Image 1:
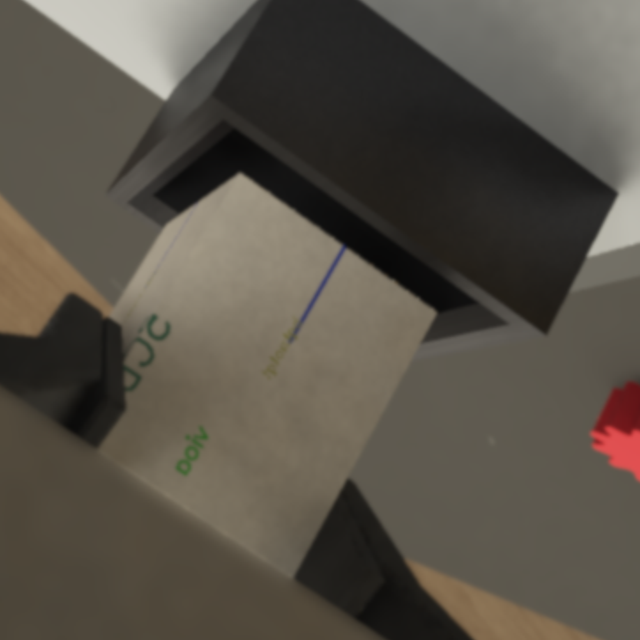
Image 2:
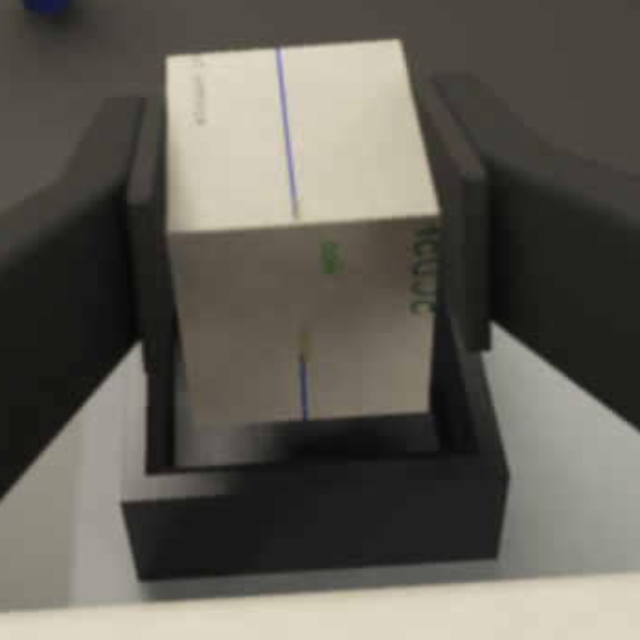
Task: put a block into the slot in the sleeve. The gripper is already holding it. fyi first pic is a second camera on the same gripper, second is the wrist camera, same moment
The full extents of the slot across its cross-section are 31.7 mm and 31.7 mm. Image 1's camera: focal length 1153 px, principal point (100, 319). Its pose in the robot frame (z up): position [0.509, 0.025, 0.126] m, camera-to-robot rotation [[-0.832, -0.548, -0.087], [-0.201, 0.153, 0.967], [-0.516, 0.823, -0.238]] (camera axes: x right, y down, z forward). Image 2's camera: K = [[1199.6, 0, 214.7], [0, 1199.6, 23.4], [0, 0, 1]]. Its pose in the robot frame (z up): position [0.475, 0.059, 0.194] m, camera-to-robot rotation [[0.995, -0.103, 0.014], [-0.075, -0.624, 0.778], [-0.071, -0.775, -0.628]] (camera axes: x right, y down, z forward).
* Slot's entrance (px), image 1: (296, 256)
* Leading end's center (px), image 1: (291, 263)
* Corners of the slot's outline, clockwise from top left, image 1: (143, 208), (232, 136), (483, 316), (345, 348)
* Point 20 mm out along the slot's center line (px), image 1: (209, 405)
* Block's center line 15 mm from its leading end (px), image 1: (225, 375)
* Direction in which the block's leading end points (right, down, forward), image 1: [0.52, -0.82, 0.24]
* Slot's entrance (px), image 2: (298, 327)
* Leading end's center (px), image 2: (300, 324)
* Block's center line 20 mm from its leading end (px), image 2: (295, 207)
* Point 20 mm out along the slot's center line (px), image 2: (292, 212)
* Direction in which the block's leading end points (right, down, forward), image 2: [0.07, 0.78, 0.63]
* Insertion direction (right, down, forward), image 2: [0.07, 0.77, 0.63]
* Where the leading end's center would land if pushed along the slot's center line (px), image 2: (300, 331)
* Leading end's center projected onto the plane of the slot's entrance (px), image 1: (297, 254)

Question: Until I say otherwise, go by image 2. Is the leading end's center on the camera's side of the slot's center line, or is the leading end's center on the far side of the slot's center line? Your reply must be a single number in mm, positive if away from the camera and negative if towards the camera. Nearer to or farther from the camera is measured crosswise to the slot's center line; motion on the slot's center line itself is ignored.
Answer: -0.6

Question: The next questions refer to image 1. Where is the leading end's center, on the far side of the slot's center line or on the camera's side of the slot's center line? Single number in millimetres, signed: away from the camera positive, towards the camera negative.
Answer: -0.7

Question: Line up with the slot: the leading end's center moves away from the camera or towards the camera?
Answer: Away
